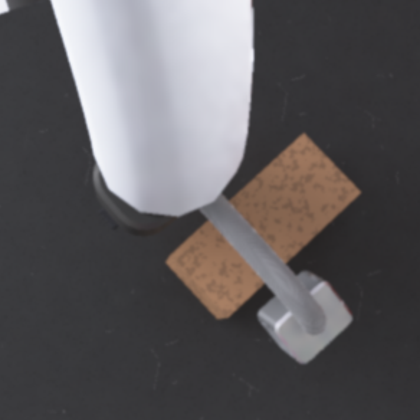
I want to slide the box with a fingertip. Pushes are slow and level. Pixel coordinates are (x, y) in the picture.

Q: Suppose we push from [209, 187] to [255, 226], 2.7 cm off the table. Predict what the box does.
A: It slides along with almost no turn.
